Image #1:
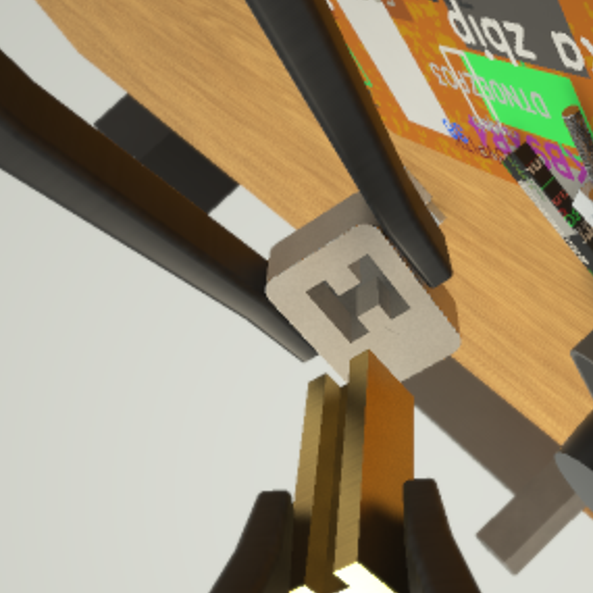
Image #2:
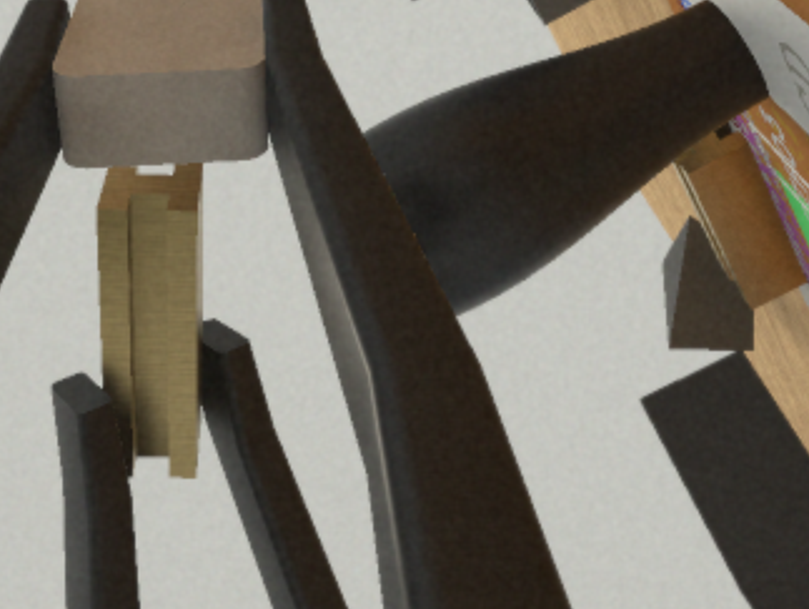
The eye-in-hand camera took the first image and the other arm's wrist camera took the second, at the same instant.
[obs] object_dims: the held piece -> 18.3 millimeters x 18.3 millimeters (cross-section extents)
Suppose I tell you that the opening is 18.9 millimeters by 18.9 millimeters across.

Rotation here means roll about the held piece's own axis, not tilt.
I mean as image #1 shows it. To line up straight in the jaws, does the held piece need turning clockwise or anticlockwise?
clockwise
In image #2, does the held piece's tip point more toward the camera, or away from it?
toward
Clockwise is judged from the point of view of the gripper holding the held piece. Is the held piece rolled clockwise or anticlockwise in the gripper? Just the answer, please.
anticlockwise
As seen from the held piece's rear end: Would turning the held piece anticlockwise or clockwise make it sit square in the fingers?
clockwise
